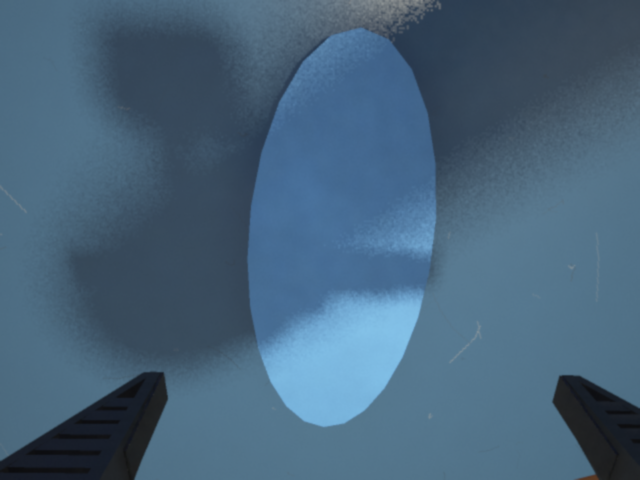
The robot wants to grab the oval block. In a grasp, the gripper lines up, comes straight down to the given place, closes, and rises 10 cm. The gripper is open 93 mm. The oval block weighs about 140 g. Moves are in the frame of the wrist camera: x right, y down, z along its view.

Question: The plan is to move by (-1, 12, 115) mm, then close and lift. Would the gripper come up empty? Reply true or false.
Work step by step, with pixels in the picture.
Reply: Open fingertips: (243, 334) and (432, 335)
Their height above the table: 5 mm
Way in: clear.
The fingers overlap it by 8 mm from their tips.
Width at the pads: 71 mm
Once gripped, the pads press on it about 10° from head-on.
Weight: about 140 g
Center of mass: (338, 258), 43 mm horizontally from the middle of where it's gripped
The pads can hold that.
Answer: false
